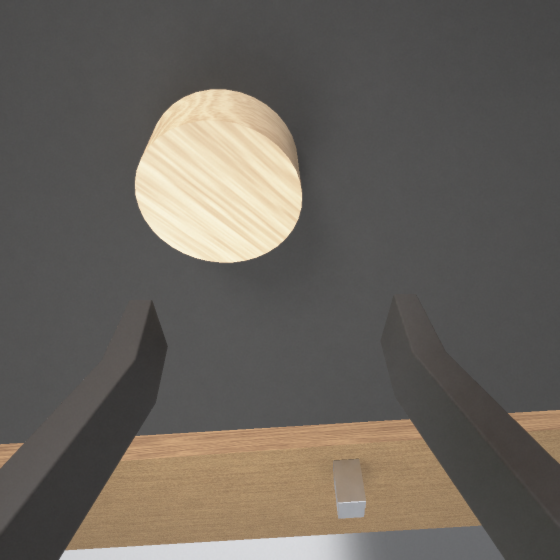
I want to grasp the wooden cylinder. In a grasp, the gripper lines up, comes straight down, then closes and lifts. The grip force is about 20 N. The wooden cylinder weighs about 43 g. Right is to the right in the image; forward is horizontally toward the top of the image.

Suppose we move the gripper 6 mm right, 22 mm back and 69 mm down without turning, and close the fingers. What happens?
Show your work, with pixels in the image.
Open fingertips: (213, 232) and (355, 229)
Their height above the table: 9 mm
Way in: a finger hits the wooden cylinder at (204, 238).
Answer: A finger hits the wooden cylinder on the way in.
